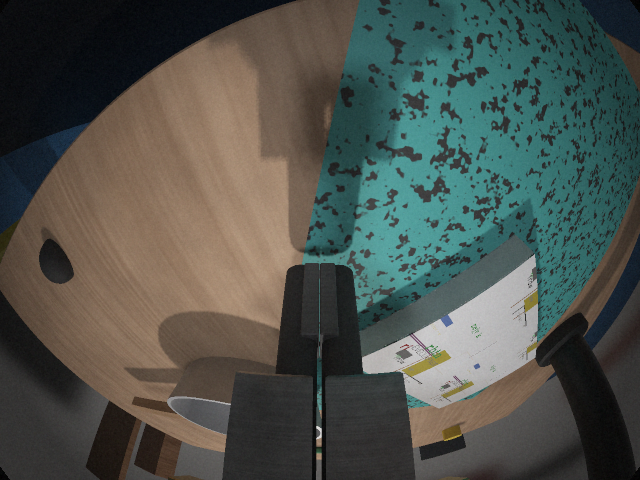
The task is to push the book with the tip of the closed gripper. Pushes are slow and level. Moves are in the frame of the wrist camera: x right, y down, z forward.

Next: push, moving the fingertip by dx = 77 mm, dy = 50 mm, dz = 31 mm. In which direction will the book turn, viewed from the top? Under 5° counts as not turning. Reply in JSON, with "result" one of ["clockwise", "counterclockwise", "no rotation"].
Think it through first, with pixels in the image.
The push goes from [319, 280] to [436, 342].
In the image, it goes mostly right.
The center of mass is at [470, 354]. Projected to the push's height, it's at [472, 358].
The push's line passes through the center of mass.
Pushing right, through the center of mass, slides it with almost no turn.
Answer: {"result": "no rotation"}
